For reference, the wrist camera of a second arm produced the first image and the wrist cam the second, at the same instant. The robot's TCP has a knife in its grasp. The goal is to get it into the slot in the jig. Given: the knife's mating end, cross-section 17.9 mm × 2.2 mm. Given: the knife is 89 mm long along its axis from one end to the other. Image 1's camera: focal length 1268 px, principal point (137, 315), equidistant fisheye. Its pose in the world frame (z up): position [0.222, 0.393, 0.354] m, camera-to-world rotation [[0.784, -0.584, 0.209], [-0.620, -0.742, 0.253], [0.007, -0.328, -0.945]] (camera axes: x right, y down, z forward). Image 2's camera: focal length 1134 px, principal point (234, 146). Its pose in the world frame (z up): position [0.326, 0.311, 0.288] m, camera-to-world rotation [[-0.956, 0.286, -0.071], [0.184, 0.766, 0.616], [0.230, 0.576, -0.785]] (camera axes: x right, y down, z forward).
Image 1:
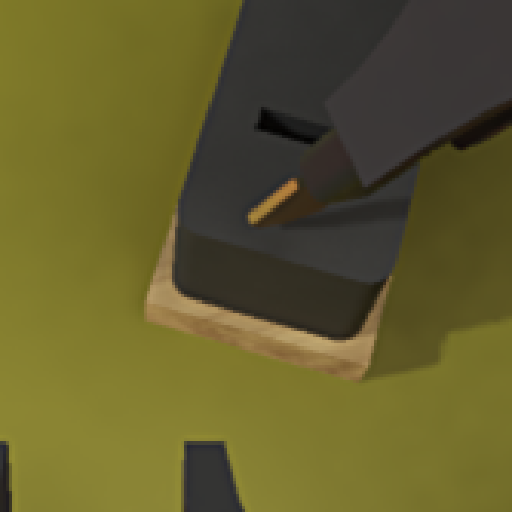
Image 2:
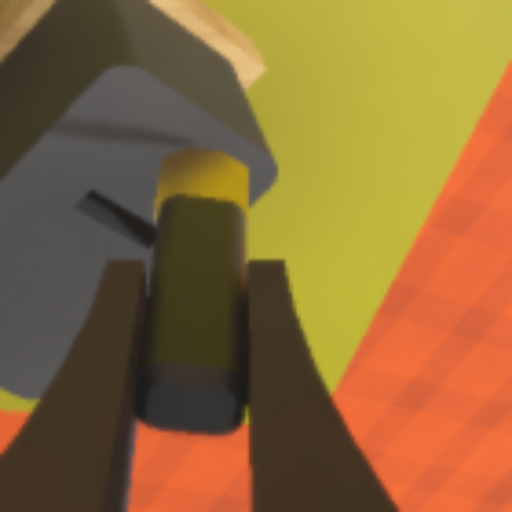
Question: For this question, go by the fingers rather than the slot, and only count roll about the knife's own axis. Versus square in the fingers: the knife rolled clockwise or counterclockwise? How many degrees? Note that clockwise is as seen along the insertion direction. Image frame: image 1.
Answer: Clockwise, 8°
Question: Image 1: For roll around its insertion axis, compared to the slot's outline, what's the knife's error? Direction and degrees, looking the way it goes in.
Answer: Counterclockwise 35°
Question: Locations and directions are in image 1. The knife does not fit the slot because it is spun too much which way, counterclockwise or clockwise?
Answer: counterclockwise
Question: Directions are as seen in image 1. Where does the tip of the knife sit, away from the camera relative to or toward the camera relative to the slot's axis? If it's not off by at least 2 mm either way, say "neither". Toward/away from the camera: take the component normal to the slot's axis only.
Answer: Toward
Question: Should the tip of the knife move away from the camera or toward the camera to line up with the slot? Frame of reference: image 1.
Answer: Away
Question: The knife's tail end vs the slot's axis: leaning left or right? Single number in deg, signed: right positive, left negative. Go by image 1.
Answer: +18
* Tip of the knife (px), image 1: (271, 223)
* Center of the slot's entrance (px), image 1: (303, 131)
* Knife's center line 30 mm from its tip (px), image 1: (330, 178)
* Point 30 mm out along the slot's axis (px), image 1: (320, 65)
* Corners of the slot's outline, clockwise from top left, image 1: (261, 107), (351, 133), (345, 155), (254, 129)
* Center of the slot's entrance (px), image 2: (120, 220)
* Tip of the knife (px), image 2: (205, 150)
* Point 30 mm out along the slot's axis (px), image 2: (142, 313)
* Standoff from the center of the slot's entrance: 2.4 mm
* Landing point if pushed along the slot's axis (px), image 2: (202, 144)
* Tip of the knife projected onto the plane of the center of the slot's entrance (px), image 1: (270, 227)
